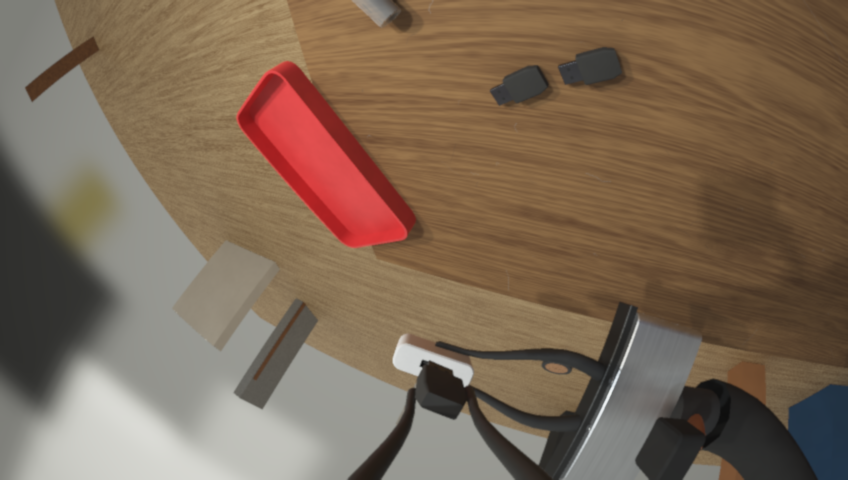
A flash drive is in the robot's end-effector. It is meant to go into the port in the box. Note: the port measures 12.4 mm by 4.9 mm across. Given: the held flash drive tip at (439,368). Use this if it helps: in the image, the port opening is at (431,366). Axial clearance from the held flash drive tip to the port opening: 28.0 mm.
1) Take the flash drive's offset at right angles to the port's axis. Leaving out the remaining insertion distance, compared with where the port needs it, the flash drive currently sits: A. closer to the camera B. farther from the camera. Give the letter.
A
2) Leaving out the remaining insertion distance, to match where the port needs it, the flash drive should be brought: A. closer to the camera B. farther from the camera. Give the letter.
B
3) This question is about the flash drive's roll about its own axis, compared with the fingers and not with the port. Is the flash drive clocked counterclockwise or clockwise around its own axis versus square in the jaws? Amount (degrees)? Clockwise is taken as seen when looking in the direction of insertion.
clockwise, 28°
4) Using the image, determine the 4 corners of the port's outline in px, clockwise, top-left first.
(422,359), (443,366), (440,374), (418,366)
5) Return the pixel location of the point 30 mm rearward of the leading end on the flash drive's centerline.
(441,399)
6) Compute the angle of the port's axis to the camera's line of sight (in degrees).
22°
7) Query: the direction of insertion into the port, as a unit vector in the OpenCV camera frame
[0.01, 0.02, 1.00]
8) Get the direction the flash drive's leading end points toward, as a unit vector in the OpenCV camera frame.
[0.00, 0.01, 1.00]
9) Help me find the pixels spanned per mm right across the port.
1.9
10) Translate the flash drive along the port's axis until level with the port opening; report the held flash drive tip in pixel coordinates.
(437,349)
